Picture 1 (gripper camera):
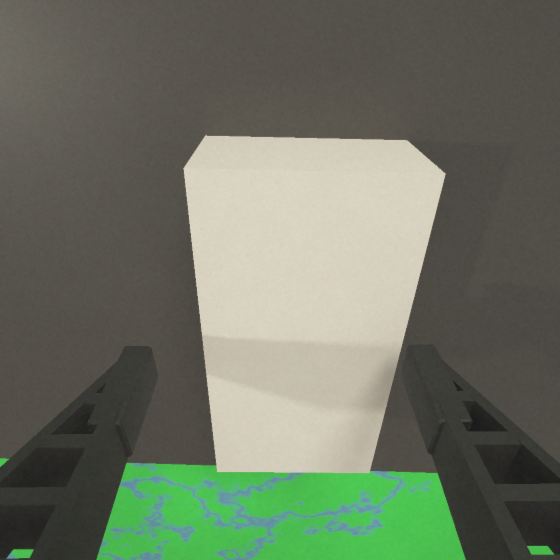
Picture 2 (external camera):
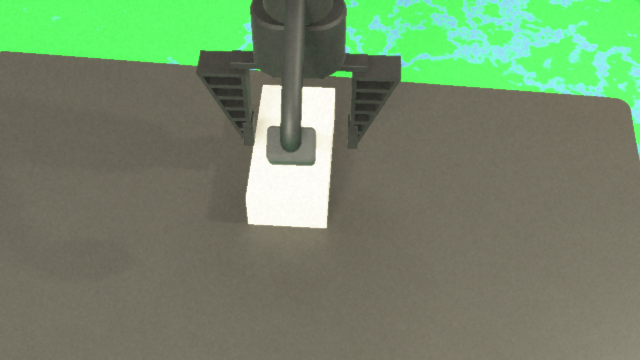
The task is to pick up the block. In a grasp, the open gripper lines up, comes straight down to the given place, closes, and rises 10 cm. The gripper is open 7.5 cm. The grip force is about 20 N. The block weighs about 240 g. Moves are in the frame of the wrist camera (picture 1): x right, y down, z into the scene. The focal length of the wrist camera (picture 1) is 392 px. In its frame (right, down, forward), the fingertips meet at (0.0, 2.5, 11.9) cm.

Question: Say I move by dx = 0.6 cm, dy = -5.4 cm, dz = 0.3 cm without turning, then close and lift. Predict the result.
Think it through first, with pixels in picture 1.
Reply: Open fingertips: (177, 186) and (419, 184)
Their height above the table: 0.9 cm
Way in: clear.
The fingers overlap it by 2.5 cm from their tips.
Width at the pads: 6.2 cm
Once gripped, the pads press on it head-on.
Weight: about 240 g
Center of mass: (299, 328), 5.1 cm horizontally from the middle of where it's gripped
The pads can hold that.
Answer: It's held firmly, and lifts cleanly.
